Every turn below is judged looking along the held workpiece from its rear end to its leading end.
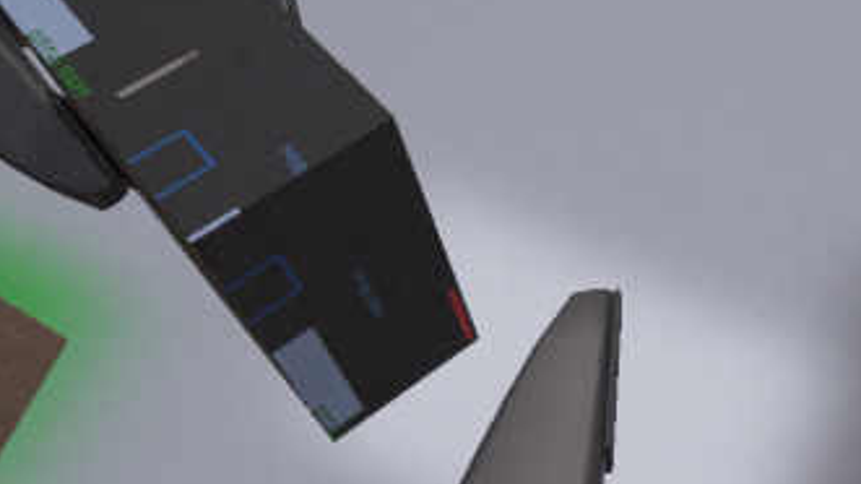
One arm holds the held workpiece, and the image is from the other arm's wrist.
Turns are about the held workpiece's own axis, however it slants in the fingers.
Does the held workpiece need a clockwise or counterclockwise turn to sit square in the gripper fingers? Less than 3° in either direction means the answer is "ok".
clockwise
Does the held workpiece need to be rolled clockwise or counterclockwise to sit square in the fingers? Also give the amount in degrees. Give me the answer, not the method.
clockwise, 16°
